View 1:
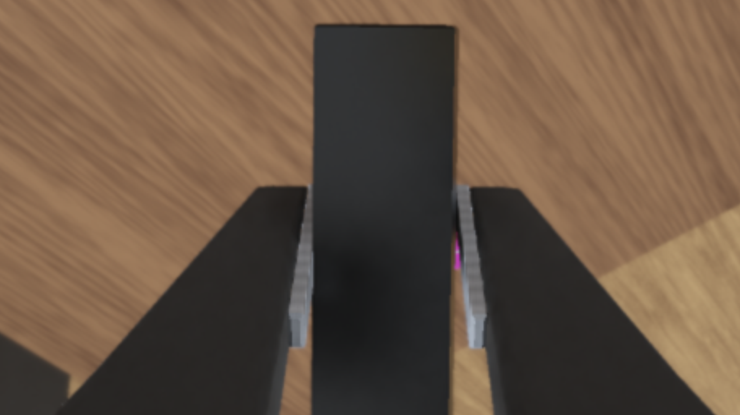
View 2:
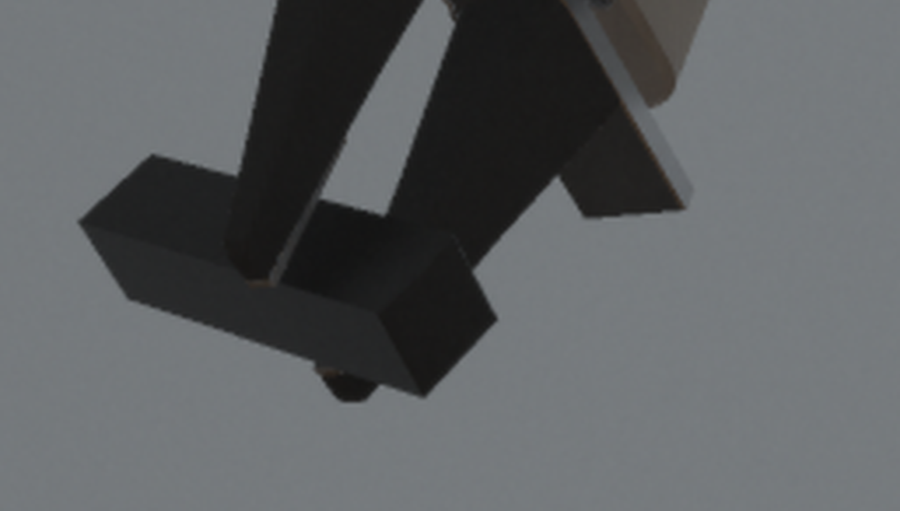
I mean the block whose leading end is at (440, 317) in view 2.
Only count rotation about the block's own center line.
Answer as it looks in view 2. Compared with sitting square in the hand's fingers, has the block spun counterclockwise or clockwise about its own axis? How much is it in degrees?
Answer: 6 degrees clockwise

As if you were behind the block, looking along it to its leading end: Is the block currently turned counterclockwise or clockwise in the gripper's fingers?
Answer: counterclockwise

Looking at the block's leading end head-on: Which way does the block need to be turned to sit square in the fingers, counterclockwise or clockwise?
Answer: counterclockwise

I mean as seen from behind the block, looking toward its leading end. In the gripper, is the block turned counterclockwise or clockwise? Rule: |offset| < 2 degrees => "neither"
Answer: counterclockwise
